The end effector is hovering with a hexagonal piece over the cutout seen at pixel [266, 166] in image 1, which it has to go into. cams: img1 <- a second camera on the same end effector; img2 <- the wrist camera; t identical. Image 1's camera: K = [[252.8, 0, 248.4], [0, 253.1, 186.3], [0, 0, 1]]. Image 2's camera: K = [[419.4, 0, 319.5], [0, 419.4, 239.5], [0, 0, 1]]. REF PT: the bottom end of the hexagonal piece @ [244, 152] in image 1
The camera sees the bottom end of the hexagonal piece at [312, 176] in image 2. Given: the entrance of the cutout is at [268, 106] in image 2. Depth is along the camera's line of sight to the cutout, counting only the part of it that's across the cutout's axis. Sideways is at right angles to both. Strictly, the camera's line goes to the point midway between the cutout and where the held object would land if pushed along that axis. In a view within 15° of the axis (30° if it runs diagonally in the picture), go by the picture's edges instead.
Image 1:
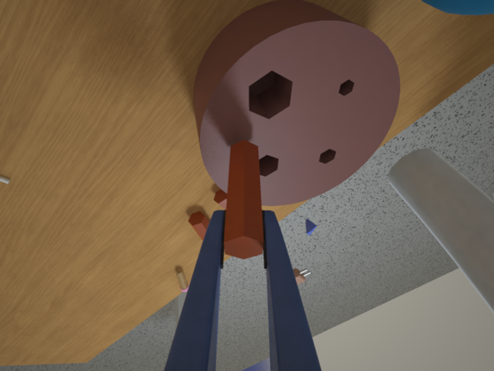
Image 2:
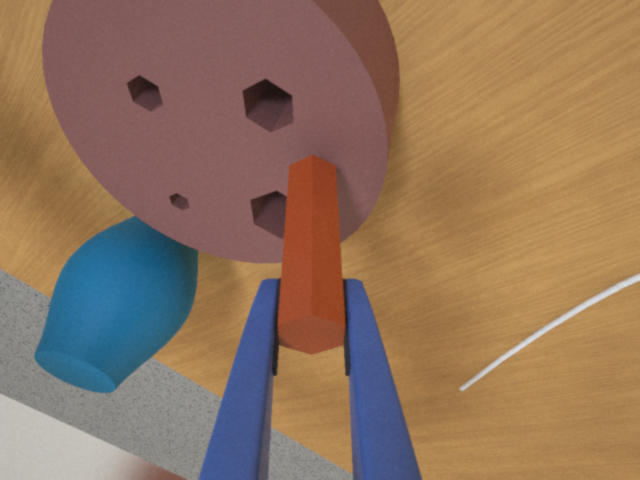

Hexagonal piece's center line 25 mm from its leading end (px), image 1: [244, 177]
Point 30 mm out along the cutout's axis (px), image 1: [277, 192]
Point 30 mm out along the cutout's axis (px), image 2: [243, 148]
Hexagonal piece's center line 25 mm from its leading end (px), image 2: [312, 217]
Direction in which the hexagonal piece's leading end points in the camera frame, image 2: [-0.01, -0.71, 0.70]
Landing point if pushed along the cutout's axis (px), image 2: [317, 163]
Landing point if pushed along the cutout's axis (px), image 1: [241, 144]
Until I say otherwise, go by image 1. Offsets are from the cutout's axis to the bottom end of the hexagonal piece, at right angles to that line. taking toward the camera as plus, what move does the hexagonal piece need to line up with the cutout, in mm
-29.1 mm
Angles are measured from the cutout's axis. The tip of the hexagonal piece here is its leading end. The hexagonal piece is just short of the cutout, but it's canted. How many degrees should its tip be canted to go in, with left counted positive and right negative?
+12°
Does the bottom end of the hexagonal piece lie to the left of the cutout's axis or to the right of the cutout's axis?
Left
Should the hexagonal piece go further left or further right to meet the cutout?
right
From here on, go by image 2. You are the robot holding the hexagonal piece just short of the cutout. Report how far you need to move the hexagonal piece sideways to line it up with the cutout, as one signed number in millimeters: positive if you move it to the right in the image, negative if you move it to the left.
-28.0 mm
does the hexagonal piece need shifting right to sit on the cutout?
no
